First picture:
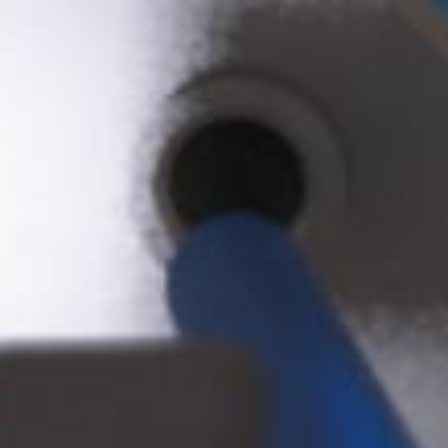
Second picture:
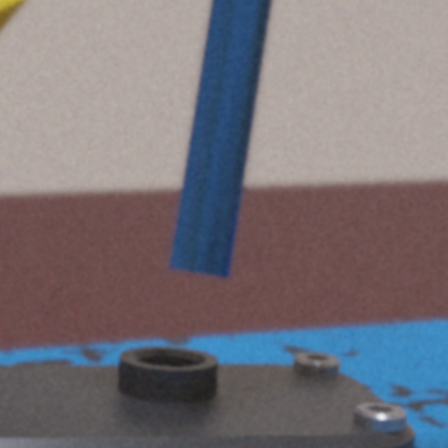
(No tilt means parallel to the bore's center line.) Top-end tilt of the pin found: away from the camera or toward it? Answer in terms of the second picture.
The top end is tilted 11° away from the camera.

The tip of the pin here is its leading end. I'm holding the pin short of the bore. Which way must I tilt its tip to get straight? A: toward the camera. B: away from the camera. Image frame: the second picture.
B

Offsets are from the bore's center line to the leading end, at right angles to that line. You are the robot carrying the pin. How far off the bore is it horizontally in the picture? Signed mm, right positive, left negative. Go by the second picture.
+3.2 mm

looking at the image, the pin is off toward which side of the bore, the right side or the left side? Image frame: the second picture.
the right side

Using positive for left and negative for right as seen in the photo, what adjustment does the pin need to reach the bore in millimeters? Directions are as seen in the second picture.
+3.2 mm

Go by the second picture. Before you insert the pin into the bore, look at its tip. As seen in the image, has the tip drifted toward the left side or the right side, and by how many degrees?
The left side, 7 degrees

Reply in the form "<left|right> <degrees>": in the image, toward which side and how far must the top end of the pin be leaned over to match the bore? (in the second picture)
left 7
